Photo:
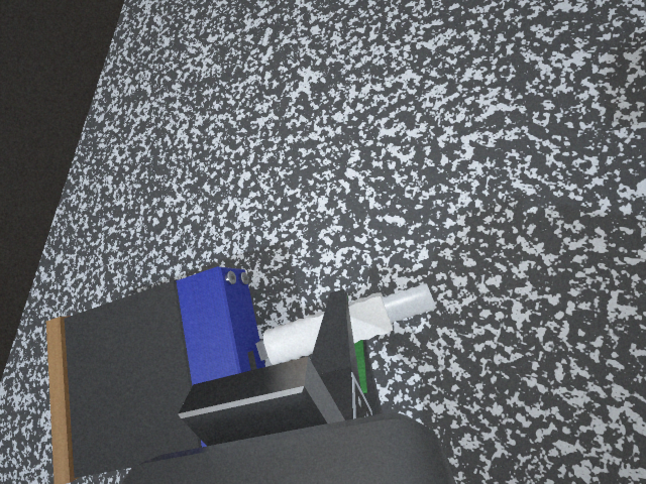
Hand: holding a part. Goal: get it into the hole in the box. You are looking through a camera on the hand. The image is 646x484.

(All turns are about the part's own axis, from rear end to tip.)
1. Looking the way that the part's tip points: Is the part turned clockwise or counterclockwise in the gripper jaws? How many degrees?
30.2° clockwise

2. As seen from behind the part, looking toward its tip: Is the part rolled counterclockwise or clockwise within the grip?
clockwise

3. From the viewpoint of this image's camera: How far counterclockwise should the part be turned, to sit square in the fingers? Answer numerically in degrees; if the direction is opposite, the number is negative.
30.2
